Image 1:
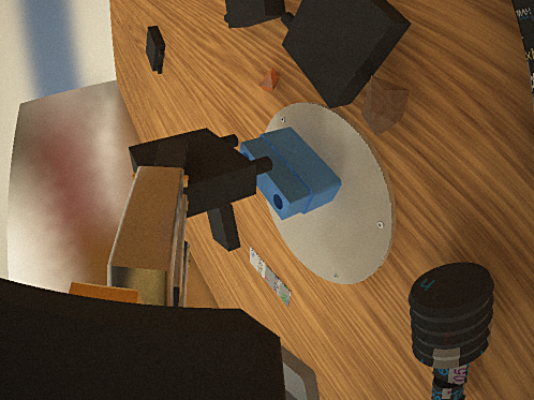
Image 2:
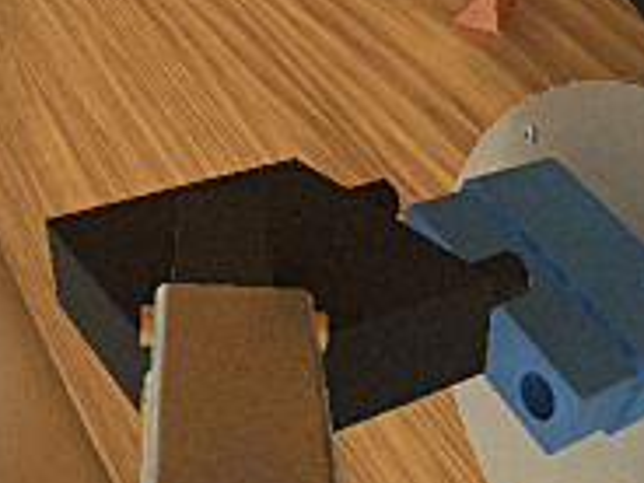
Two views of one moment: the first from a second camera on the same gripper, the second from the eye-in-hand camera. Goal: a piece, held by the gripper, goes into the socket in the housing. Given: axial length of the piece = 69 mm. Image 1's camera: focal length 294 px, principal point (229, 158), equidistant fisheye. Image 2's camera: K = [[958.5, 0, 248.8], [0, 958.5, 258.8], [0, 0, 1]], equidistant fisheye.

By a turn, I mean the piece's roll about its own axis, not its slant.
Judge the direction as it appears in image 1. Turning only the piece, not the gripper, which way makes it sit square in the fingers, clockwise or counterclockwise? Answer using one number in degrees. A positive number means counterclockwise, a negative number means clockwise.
-16.2

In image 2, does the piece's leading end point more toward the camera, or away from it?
away

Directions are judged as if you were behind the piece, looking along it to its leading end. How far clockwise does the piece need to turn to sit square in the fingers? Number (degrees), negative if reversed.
16.2

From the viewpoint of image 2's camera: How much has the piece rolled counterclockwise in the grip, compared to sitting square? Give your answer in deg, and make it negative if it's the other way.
16.2
